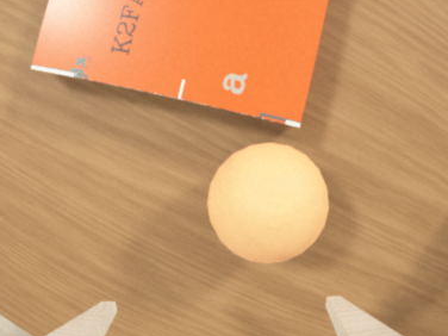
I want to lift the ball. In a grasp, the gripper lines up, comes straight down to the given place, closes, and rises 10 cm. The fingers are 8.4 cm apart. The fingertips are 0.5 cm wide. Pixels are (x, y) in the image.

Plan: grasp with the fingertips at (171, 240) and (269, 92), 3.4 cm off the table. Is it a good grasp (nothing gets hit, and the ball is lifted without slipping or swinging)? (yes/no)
no
